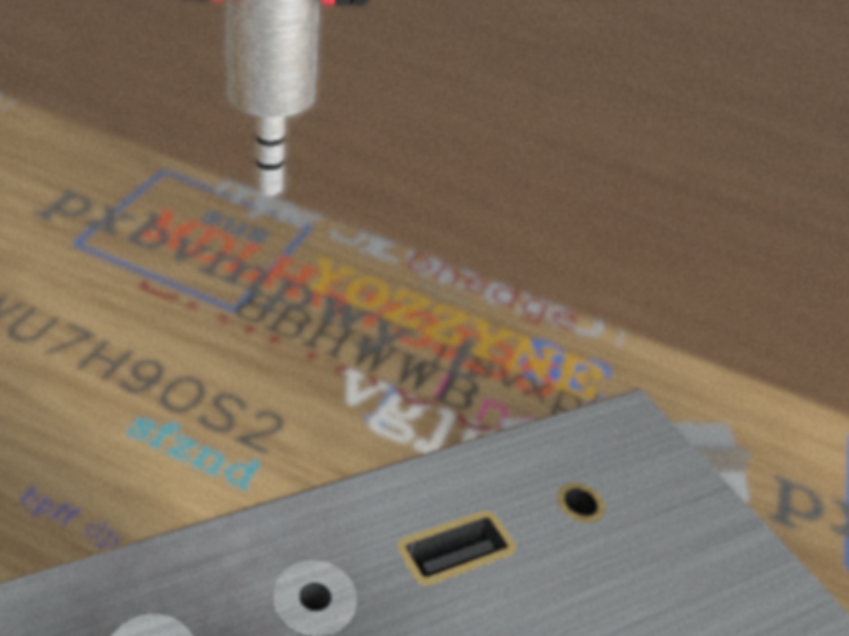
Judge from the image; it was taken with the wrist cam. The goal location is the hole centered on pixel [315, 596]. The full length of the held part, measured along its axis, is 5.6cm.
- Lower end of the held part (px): (269, 190)
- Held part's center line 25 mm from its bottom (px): (272, 7)
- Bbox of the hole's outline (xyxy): [298, 582, 332, 612]
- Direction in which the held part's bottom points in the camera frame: [-0.07, 0.78, 0.62]
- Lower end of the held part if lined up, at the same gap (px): (350, 421)
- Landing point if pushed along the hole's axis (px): (251, 357)
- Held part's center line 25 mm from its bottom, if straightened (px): (288, 6)

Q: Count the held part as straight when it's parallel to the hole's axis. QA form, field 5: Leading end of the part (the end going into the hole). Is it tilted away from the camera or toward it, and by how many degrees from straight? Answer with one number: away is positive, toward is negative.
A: 2°

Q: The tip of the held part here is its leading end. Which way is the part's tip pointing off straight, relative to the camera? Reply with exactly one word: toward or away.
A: away

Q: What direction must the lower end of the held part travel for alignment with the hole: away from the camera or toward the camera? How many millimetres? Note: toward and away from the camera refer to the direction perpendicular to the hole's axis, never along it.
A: Toward, 37.4 mm

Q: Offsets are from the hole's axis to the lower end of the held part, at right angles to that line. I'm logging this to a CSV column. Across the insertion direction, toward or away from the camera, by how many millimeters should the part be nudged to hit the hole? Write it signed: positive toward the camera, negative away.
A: 37.4

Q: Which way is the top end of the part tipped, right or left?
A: It's tipped left.

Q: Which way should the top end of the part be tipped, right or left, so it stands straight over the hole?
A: It should be tipped right.
